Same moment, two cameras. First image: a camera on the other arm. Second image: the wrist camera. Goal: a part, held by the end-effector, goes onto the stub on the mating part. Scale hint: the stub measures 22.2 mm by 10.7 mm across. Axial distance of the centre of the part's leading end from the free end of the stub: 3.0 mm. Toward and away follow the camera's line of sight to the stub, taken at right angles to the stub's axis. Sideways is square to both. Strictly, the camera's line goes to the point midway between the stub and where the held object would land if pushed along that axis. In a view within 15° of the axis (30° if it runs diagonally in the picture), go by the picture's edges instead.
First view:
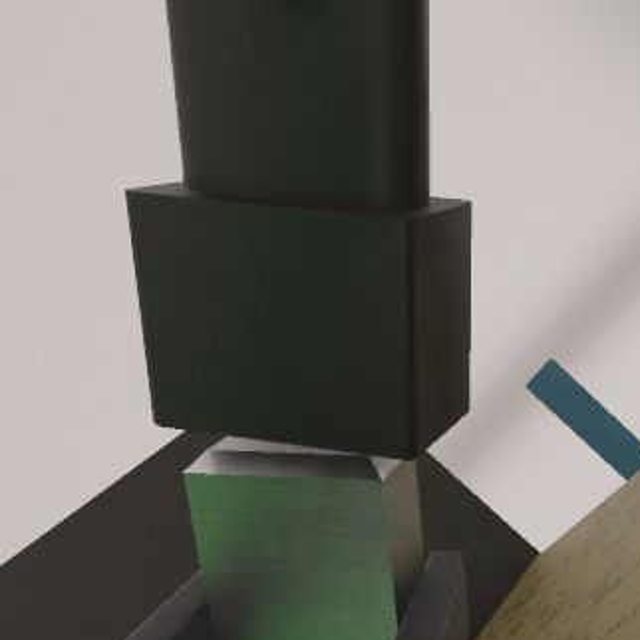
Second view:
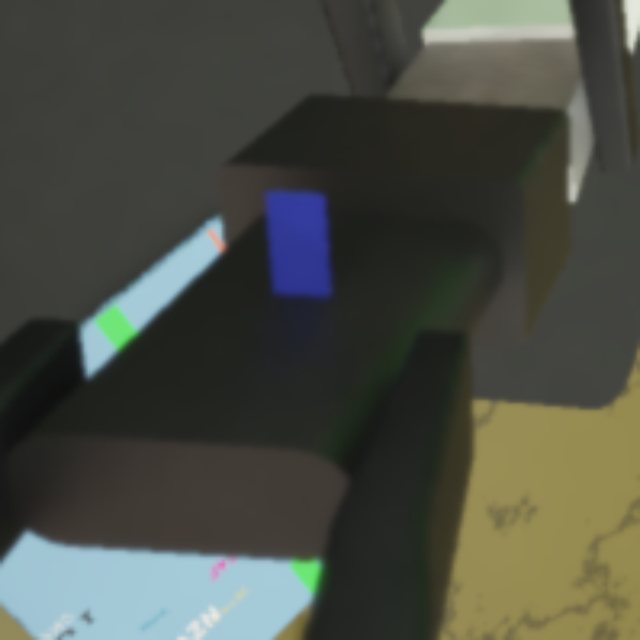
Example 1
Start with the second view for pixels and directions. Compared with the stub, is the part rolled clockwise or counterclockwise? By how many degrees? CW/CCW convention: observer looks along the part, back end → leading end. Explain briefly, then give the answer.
Across its leading end, its midline runs from (308, 168) to (571, 184)
Matched to the stub, that would run from (309, 177) to (571, 175)
So it's rolled about 4° clockwise
Answer: 4° clockwise

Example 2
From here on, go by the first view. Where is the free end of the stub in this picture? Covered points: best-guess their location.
(300, 442)

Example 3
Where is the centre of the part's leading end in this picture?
(319, 418)

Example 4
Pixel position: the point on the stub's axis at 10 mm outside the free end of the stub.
(288, 354)

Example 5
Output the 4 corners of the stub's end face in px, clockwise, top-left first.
(207, 449), (237, 430), (390, 435), (368, 455)

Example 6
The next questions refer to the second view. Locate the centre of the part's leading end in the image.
(440, 176)

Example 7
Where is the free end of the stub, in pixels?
(469, 167)

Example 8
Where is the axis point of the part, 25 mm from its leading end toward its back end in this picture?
(369, 264)

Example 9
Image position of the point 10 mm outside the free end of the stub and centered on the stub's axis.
(452, 198)

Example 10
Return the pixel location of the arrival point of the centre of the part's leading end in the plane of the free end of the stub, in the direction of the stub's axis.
(445, 167)

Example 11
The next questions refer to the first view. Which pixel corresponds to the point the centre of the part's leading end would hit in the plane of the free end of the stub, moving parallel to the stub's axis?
(323, 443)

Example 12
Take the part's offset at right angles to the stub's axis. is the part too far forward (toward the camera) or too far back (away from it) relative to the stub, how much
too far forward, 1.2 mm

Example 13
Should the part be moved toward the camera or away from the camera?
away from the camera
